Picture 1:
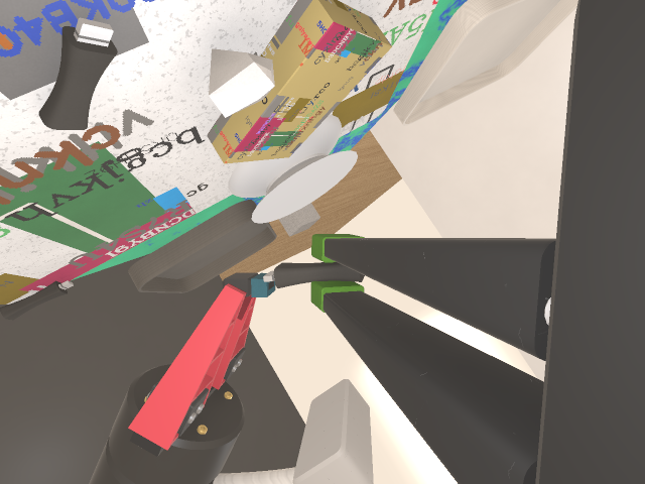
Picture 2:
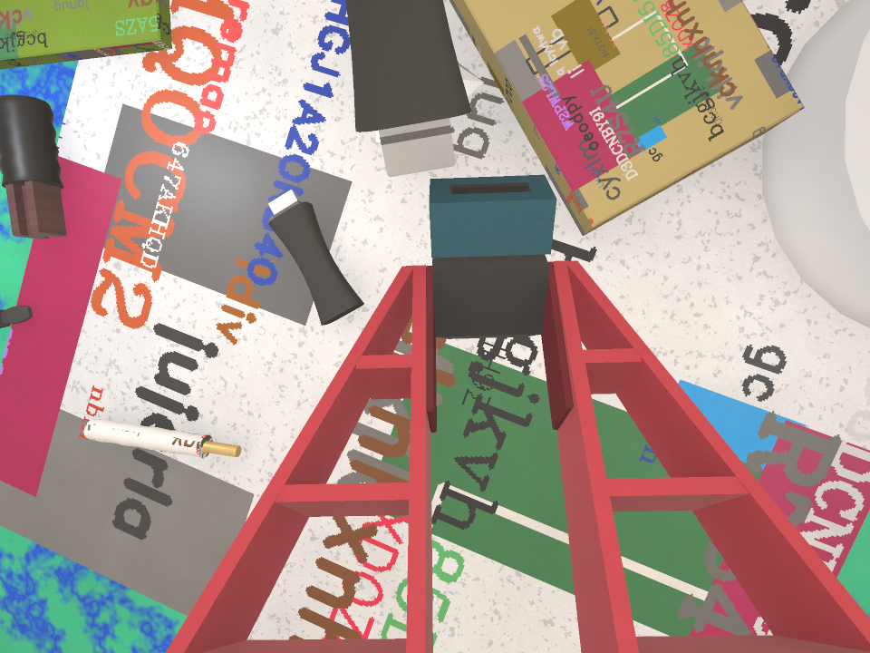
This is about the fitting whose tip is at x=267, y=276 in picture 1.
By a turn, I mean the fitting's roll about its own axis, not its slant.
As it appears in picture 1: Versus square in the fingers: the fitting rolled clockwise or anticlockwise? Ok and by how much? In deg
anticlockwise, 5.8 degrees

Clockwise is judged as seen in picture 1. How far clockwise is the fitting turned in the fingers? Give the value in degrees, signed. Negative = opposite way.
-5.8
